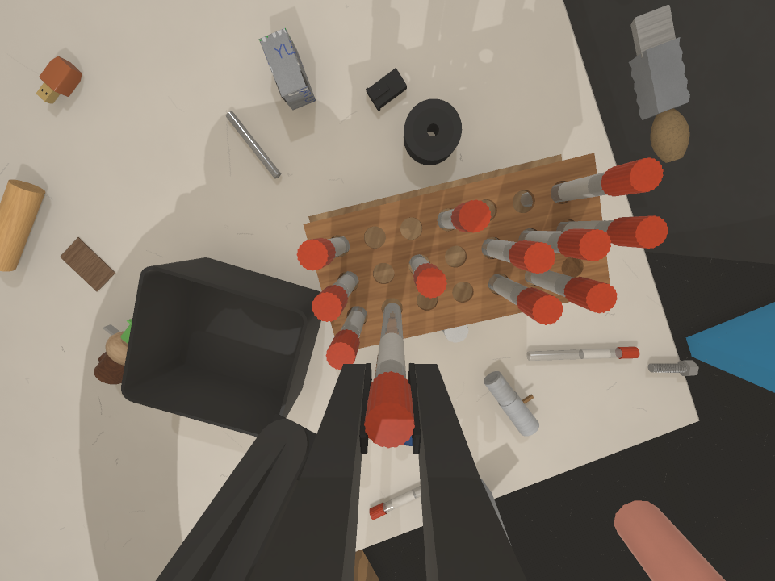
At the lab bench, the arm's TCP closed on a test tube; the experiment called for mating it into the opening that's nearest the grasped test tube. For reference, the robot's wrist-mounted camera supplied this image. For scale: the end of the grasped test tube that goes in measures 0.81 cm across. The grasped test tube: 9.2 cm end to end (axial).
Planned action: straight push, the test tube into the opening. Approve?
Yes. It's lined up and straight, so slide it straight in.
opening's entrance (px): x=392, y=308
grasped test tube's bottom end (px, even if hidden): x=392, y=310
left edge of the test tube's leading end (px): x=384, y=310
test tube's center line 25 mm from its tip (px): x=392, y=326
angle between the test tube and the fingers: 21.0°
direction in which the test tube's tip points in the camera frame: [0.01, -0.19, 0.98]
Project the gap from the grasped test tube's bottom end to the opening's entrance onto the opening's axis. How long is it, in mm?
Can't tell exactly when looking along the axis: probably 0 to 16 mm. A side view would settle it.
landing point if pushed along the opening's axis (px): x=392, y=308
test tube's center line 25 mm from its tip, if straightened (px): x=392, y=326
